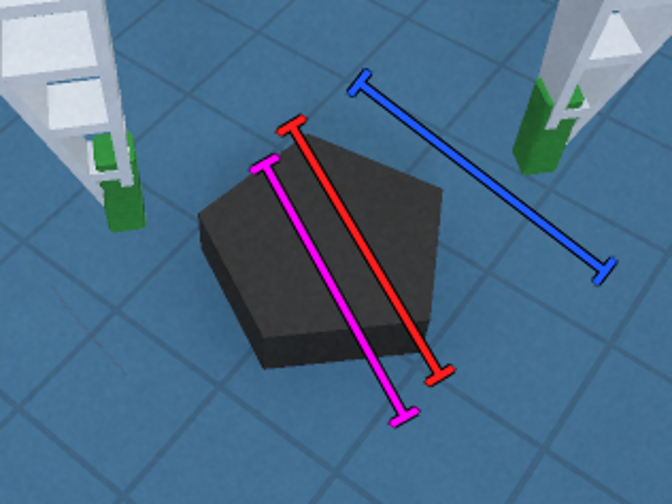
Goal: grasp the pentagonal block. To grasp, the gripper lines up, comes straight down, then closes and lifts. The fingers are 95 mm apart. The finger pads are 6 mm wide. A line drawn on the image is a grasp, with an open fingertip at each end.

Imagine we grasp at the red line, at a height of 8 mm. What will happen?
It's held firmly, and lifts cleanly.
